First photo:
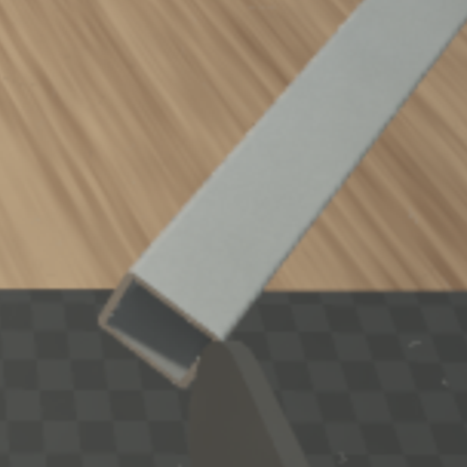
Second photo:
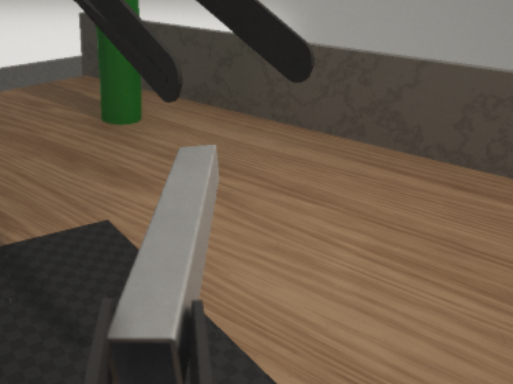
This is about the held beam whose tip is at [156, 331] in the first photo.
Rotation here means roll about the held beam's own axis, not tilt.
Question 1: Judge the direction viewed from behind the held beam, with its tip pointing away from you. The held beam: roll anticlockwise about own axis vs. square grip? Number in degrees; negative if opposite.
9
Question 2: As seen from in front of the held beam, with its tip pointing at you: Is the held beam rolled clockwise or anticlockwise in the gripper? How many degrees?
9° clockwise
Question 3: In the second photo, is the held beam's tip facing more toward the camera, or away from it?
Away
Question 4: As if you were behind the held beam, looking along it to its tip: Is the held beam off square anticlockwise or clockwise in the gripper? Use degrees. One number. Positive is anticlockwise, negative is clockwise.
9
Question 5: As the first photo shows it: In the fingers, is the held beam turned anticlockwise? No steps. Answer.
No
